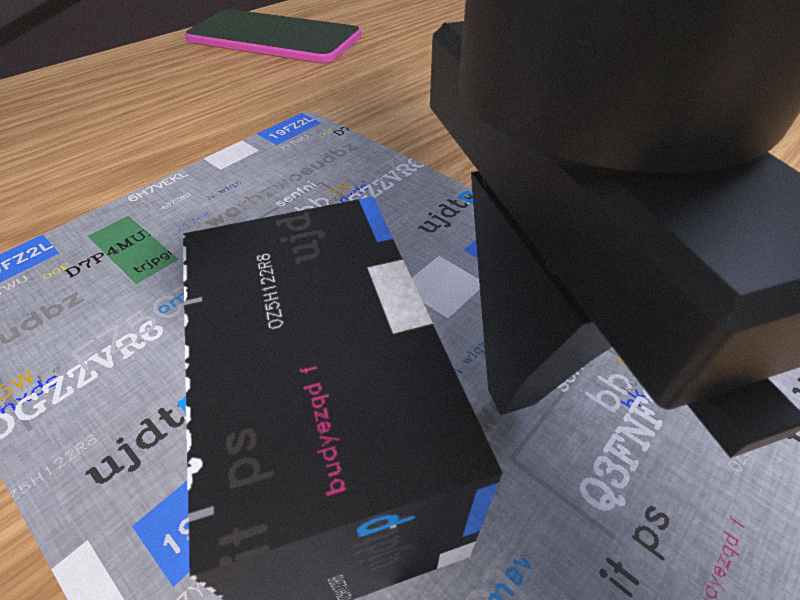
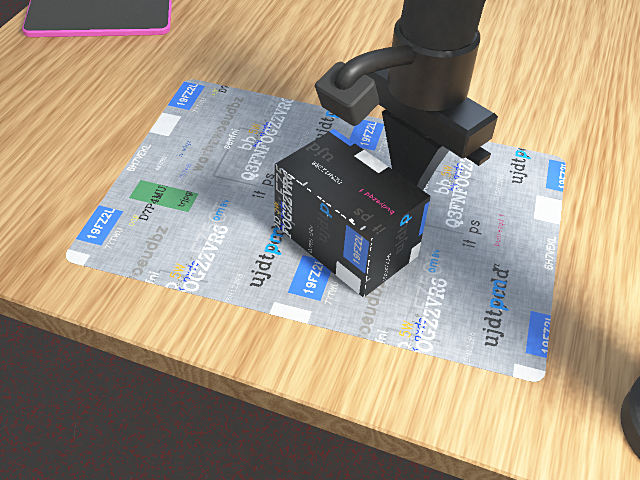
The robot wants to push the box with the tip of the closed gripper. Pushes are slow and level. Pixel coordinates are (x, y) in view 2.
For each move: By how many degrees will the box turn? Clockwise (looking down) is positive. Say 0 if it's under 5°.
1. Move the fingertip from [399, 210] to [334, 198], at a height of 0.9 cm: -14
